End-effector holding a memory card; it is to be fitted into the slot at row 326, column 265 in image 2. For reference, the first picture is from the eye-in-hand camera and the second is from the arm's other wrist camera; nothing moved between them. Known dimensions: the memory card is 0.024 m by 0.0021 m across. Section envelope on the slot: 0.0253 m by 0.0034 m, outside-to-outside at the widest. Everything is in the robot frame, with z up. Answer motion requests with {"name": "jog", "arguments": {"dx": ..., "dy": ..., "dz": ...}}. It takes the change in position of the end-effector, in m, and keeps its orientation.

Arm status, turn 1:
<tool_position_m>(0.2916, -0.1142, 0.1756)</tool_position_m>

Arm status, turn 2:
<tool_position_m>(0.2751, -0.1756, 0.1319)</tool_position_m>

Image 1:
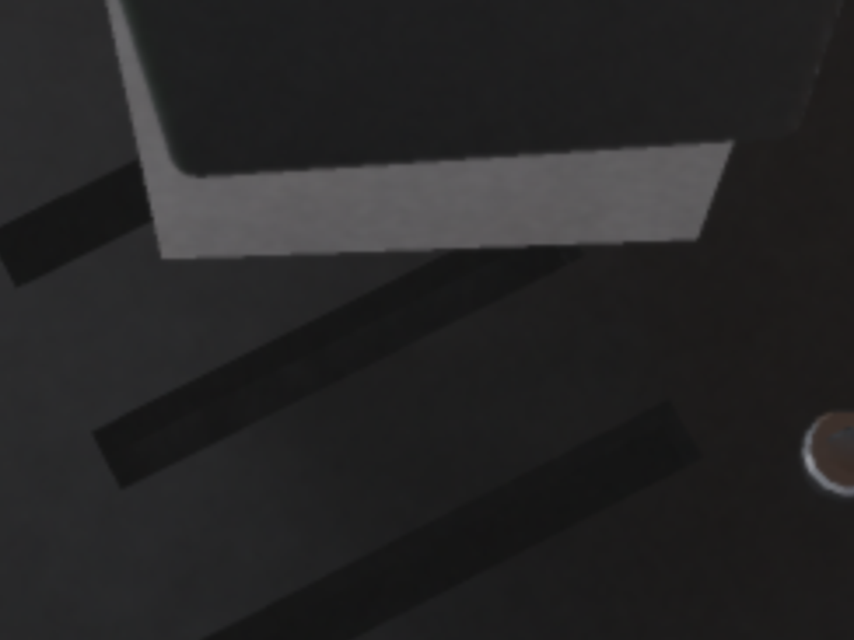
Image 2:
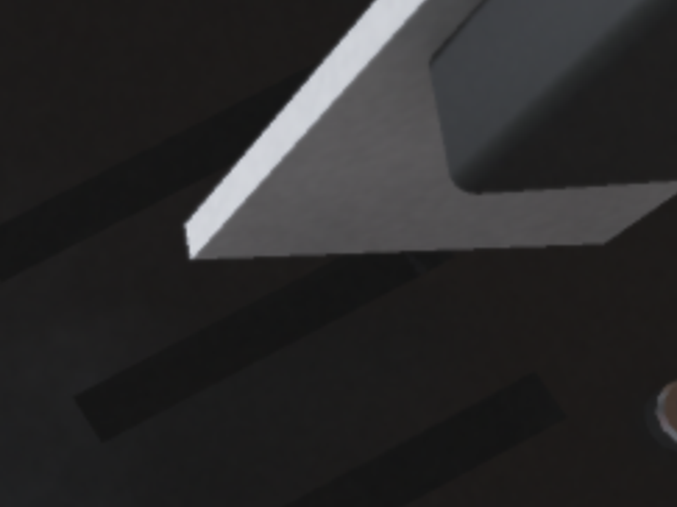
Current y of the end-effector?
-0.1756
